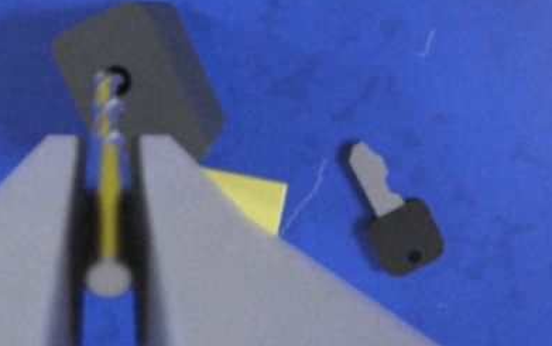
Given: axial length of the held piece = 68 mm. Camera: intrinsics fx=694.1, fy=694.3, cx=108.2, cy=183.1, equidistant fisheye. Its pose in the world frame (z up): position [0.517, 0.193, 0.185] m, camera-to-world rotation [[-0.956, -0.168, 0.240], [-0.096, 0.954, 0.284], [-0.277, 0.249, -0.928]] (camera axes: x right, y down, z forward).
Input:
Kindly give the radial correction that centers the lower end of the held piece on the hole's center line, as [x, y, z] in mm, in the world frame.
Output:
[3.3, 3.1, 0.0]
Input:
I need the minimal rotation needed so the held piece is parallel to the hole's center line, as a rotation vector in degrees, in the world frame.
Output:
[11, 17, 0]
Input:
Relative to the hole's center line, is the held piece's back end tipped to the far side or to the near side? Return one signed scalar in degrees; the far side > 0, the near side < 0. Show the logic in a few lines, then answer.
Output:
Leading end at (108, 78)
50 mm back along its center line: (108, 201)
If it were straight, that would be at (2, 119)
The difference has a component of 58.5 px to the near side
At about 7.02 px/mm, that's 58.5 / 7.02 = 8.3 mm
Its back end leans asin(8.3 / 50) = 10° that way, so its leading end points to the far side
Answer: -10
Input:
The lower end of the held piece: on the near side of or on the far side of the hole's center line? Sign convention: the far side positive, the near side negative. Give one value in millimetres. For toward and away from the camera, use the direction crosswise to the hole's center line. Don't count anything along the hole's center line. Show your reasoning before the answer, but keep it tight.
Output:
Leading end at (108, 78), hole at (116, 81)
Gap along the axis ≈ 18.9 mm
Pushed straight in, it lands at (132, 69)
Its miss has a component of 18.9 px to the near side
Scale that way ≈ 4.29 px/mm
Offset = 18.9 / 4.29 = 4.4 mm
Answer: -4.4
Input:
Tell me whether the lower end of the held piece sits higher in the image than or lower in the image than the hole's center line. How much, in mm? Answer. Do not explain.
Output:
higher, 1.1 mm
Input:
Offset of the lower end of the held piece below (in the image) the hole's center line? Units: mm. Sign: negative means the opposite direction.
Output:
-1.1
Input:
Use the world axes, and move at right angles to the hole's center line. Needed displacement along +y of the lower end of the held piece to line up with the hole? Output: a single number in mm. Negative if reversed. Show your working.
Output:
Move toward the bottom of the picture ≈ 1.1 mm, along [-0.48, 0.88, 0.00]
Move to the far side ≈ 4.4 mm, along [0.88, 0.48, 0.00]
y: 1.1 × 0.88 + 4.4 × 0.48 = 3.1 mm
Answer: 3.1
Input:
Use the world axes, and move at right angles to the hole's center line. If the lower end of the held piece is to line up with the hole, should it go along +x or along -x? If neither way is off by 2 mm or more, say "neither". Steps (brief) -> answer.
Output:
Move toward the bottom of the picture ≈ 1.1 mm, along [-0.48, 0.88, 0.00]
Move to the far side ≈ 4.4 mm, along [0.88, 0.48, 0.00]
x: 1.1 × -0.48 + 4.4 × 0.88 = 3.3 mm
Answer: +x
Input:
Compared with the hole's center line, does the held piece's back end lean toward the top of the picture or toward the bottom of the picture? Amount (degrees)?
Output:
down, 18°
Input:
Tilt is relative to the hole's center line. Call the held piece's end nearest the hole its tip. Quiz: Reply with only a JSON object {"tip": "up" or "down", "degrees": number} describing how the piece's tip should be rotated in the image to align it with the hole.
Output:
{"tip": "down", "degrees": 18}
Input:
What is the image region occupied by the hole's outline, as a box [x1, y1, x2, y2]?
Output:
[101, 65, 131, 96]
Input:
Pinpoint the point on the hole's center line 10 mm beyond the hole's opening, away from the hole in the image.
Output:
(103, 86)
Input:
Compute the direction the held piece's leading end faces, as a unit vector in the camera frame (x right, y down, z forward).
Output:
[0.00, -0.46, 0.89]
